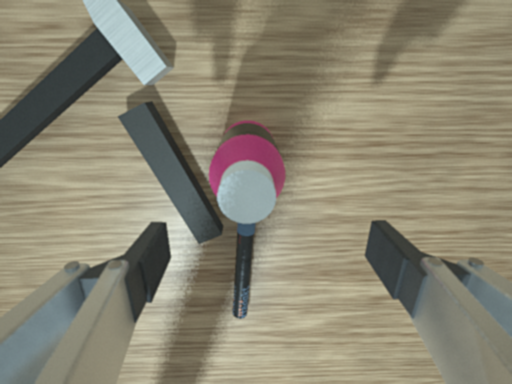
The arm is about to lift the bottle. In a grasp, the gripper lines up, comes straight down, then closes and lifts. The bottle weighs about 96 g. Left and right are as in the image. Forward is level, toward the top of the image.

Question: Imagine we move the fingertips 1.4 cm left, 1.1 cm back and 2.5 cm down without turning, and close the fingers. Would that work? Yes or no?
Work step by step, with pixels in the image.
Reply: Open fingertips: (160, 233) and (325, 232)
Their height above the table: 7.8 cm
Way in: clear.
Between the pads: nothing. They close 0.5 cm to the side of it.
Answer: No
